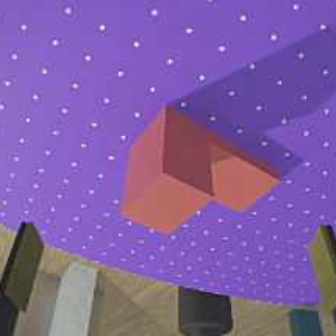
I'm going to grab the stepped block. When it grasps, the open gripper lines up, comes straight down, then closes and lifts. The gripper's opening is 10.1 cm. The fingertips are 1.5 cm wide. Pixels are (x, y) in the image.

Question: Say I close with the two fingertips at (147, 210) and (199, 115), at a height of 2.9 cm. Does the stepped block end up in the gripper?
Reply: Yes.
